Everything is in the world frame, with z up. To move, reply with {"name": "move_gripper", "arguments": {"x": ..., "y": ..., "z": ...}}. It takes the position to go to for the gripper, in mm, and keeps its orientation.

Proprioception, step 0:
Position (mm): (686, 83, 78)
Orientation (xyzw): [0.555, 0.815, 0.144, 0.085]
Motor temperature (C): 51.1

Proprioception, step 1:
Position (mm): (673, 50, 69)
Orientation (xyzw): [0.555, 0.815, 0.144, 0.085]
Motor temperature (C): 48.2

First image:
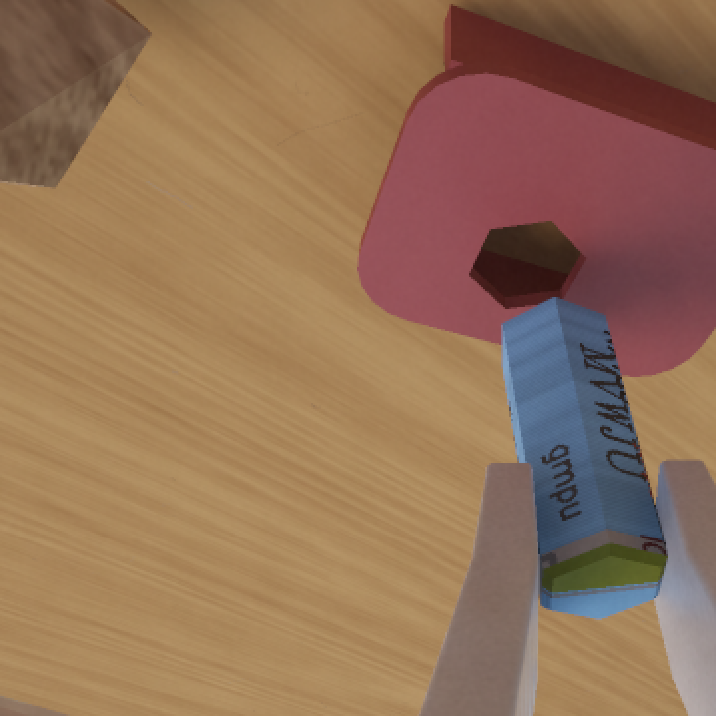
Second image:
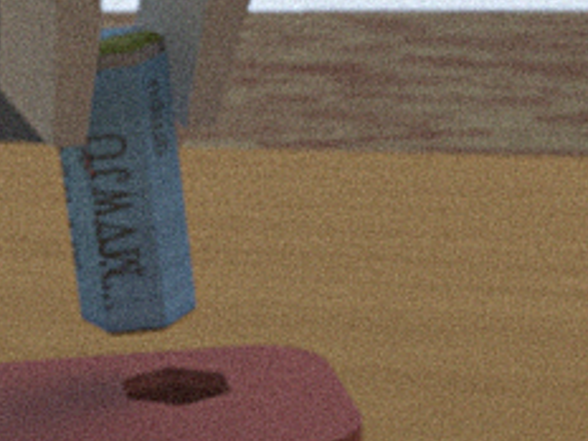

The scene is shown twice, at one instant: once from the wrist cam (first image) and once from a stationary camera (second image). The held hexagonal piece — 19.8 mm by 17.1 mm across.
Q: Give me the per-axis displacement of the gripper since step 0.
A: (-13, -33, -9)

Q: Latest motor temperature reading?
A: 48.2 C
